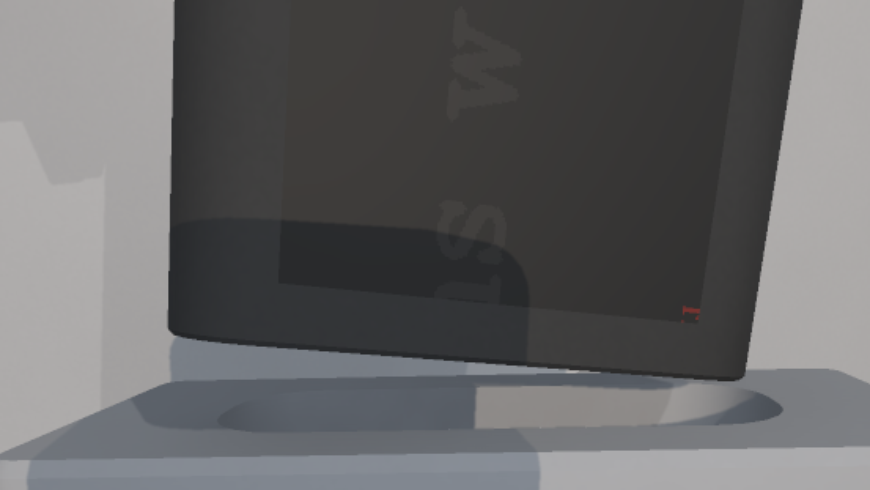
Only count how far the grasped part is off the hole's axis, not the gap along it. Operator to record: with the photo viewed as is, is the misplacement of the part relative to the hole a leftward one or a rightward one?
Leftward
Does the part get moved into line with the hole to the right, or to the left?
right
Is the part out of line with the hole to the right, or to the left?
left
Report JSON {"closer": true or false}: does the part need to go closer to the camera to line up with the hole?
{"closer": false}
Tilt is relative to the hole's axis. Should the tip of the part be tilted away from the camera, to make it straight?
Yes
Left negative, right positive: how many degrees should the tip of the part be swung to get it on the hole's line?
7°
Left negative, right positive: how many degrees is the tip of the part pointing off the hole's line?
-7°
